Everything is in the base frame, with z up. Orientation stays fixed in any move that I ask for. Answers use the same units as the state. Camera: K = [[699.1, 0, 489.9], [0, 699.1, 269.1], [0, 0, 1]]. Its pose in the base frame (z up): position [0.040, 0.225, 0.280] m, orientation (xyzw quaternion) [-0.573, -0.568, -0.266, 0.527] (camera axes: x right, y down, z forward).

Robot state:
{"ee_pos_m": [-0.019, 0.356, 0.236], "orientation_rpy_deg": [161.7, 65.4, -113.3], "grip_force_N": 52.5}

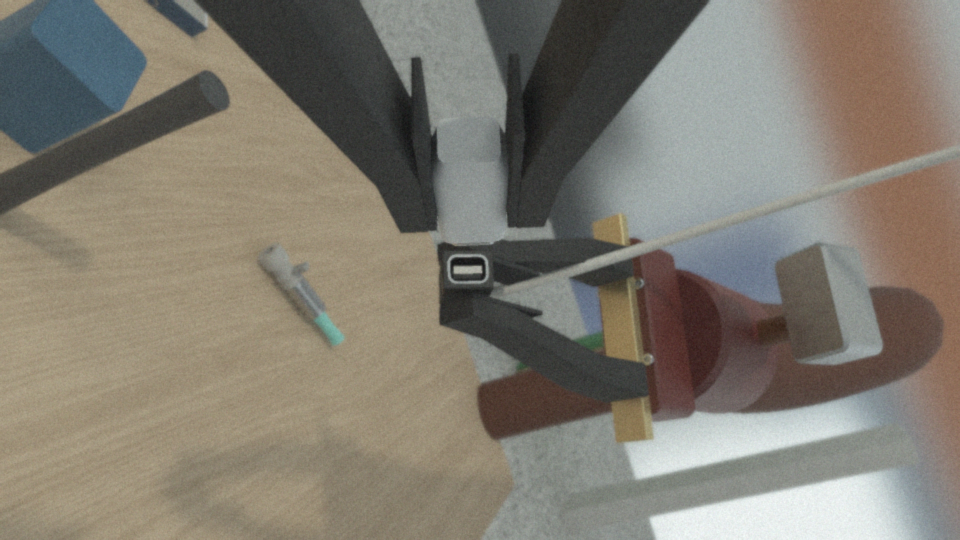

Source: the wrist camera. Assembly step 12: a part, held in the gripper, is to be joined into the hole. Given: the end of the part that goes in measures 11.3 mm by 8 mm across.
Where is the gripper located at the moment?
[-0.019, 0.356, 0.236]

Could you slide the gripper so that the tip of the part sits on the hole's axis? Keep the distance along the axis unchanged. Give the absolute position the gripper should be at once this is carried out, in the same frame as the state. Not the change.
[-0.029, 0.359, 0.241]
